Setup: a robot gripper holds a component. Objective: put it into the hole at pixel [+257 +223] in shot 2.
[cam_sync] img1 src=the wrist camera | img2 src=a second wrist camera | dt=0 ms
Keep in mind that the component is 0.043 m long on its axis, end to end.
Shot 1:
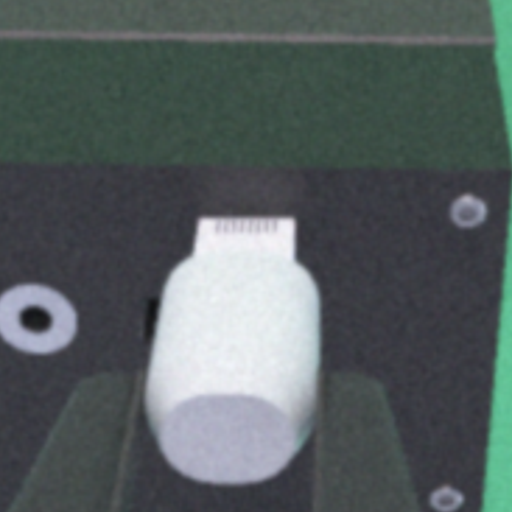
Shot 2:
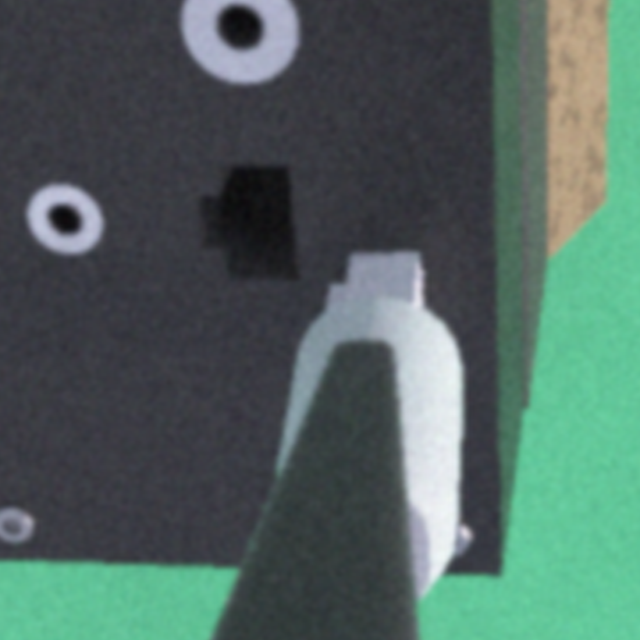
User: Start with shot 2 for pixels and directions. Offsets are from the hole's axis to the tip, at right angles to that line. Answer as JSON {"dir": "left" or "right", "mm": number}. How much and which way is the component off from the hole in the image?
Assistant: {"dir": "right", "mm": 14.6}
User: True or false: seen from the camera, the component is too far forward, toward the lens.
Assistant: False
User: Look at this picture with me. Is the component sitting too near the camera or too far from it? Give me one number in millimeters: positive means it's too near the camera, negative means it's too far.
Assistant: -3.6 mm
